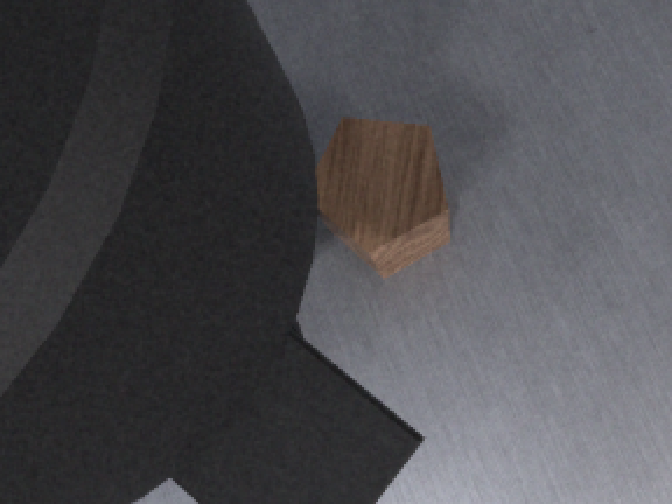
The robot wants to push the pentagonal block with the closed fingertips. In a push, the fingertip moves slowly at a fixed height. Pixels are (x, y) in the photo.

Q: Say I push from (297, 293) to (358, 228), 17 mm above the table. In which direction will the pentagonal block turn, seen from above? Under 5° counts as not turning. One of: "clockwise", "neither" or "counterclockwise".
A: neither
